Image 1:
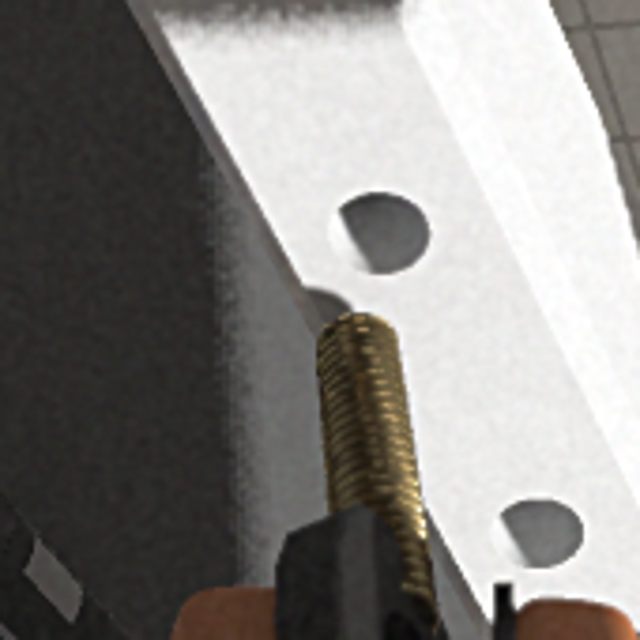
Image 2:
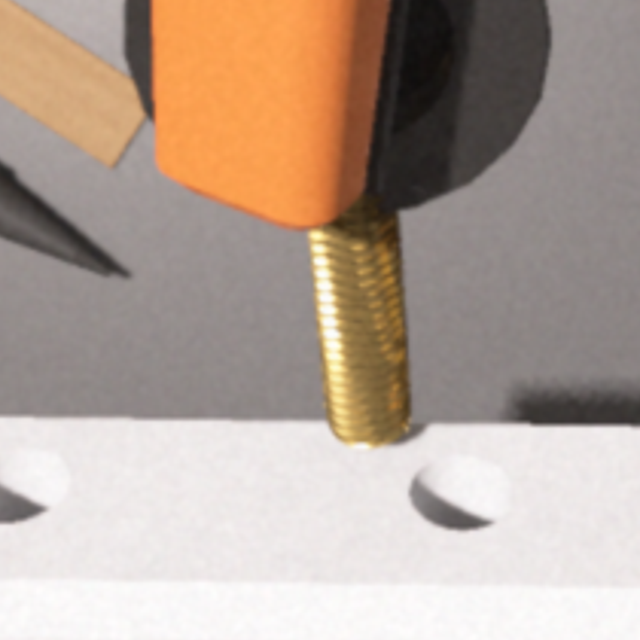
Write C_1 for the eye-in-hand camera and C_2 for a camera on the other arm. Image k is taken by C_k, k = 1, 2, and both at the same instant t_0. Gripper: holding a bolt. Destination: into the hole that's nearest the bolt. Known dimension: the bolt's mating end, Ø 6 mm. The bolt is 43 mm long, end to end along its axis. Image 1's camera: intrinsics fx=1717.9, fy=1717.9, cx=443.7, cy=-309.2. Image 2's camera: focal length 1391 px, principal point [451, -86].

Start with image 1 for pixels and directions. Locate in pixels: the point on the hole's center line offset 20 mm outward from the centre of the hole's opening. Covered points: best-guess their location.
[367, 459]
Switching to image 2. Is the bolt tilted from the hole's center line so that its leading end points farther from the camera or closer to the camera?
farther
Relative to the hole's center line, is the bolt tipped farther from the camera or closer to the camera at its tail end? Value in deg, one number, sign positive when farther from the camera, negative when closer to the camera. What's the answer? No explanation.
-7
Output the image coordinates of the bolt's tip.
[369, 418]
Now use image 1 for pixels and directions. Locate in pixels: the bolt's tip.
[357, 344]
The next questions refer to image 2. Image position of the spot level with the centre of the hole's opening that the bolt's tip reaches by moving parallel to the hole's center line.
[369, 445]
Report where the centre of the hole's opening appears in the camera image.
[461, 492]
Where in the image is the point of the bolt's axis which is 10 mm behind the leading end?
[360, 305]
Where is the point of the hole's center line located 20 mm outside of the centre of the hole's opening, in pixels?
[469, 229]
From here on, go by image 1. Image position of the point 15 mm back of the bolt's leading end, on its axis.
[377, 519]
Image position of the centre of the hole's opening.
[379, 233]
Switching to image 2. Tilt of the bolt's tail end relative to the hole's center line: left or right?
left
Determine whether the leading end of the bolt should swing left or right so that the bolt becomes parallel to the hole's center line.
left
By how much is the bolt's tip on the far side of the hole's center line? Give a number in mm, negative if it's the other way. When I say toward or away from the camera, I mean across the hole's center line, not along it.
4.4
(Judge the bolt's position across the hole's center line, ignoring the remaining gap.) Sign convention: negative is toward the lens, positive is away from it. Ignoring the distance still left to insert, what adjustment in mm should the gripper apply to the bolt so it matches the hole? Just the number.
-4.4
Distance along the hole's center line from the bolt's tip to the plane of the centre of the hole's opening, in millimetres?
2.3 mm
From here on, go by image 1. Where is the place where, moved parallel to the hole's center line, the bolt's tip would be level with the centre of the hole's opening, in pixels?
[358, 321]
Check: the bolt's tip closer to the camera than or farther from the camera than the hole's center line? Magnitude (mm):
7.6 mm farther
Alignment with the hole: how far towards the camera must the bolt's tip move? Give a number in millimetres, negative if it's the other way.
7.6
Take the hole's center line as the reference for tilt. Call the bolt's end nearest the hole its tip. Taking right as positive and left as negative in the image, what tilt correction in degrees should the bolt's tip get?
7°
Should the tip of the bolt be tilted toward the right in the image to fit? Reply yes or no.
yes
